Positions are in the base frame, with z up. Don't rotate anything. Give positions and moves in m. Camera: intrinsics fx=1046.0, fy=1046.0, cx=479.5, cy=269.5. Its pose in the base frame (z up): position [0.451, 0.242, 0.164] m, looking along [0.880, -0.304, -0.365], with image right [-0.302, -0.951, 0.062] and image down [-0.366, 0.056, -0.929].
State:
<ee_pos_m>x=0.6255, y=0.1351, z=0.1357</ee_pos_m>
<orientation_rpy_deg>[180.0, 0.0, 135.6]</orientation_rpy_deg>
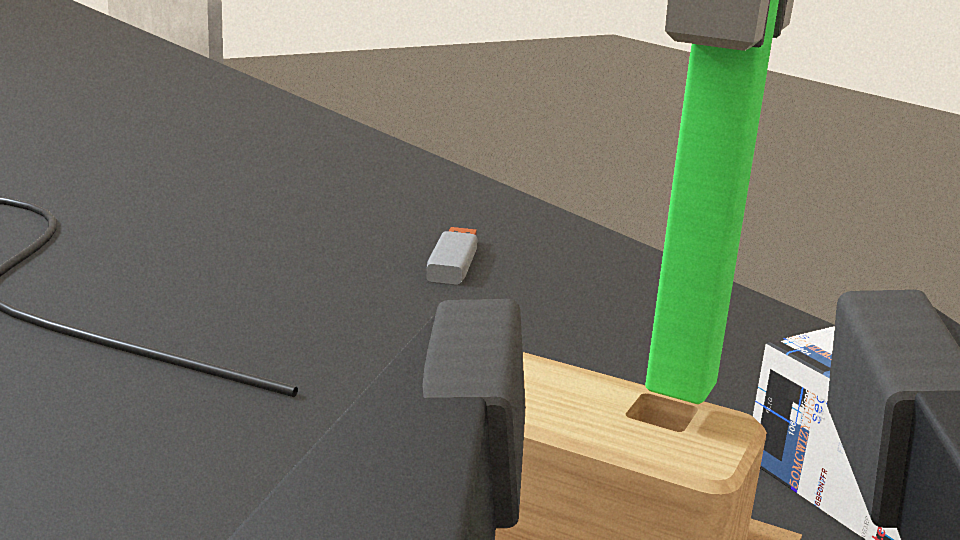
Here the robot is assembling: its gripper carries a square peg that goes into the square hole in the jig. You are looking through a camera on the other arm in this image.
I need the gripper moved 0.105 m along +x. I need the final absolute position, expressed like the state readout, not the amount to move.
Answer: x=0.7305, y=0.1351, z=0.1357
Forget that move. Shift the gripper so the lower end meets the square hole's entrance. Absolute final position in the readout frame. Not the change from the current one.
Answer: x=0.6279, y=0.1374, z=0.1287
